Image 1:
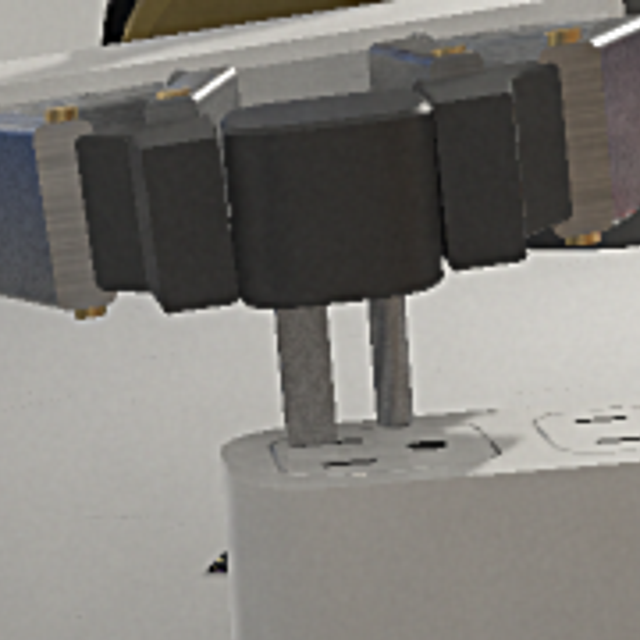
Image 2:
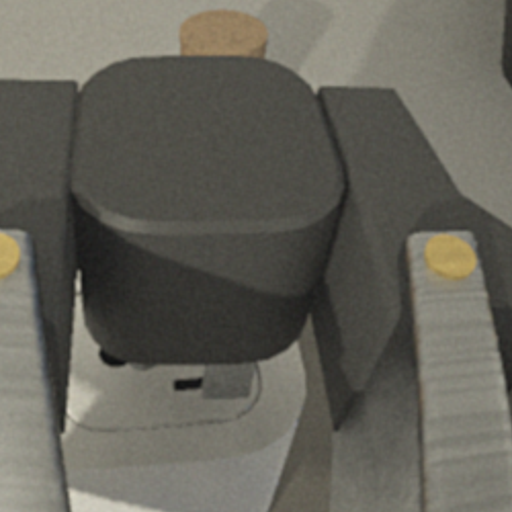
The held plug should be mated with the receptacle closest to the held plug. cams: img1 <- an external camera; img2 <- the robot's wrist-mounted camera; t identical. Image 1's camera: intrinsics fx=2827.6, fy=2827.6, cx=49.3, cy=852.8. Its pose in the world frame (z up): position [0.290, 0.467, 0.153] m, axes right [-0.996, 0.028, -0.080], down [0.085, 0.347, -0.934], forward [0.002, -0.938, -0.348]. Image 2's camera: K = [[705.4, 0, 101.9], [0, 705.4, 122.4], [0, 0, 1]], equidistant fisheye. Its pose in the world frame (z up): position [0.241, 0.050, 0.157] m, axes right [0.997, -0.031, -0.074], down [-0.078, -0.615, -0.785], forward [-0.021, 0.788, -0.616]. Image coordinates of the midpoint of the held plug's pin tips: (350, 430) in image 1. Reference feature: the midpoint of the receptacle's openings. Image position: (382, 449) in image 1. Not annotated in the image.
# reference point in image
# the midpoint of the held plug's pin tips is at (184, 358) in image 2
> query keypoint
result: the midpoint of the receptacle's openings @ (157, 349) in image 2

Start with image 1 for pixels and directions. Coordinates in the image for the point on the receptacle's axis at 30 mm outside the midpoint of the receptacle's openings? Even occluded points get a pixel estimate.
(373, 214)
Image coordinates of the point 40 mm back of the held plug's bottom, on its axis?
(324, 117)
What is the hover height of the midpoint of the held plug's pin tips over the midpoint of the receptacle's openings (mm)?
2.1 mm
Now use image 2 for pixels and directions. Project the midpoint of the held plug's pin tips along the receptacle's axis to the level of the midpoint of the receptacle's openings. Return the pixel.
(184, 365)
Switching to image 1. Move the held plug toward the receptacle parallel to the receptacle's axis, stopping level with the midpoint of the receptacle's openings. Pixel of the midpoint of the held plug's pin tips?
(351, 446)
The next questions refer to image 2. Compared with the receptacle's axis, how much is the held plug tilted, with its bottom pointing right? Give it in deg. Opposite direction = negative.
-2.2
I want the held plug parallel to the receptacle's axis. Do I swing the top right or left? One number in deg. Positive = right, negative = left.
-2.2
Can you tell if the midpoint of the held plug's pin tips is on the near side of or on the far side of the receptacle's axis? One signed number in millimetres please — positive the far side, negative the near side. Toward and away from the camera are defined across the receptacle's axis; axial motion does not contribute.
-2.9
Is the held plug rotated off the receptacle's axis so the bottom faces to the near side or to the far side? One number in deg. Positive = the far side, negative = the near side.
-0.4
